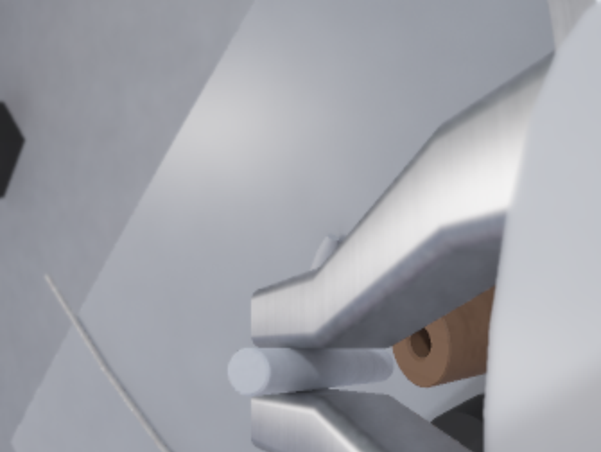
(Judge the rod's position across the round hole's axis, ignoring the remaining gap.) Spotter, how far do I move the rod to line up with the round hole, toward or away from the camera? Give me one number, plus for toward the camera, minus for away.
-4.8 mm
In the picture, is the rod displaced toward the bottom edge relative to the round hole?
Yes
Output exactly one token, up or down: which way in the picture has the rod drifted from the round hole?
down
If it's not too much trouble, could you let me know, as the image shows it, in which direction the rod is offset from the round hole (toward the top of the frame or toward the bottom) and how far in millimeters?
Toward the bottom of the frame, 3.0 mm
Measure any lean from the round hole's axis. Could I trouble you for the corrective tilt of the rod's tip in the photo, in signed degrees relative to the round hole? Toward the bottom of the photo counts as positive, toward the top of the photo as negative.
-3.2°
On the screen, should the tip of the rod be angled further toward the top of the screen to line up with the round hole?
Yes
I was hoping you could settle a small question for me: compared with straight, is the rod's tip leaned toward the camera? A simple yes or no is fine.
No
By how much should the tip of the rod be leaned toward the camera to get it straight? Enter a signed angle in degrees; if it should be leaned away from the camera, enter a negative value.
34.4°
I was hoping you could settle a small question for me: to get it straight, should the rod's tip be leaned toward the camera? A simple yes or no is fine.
Yes
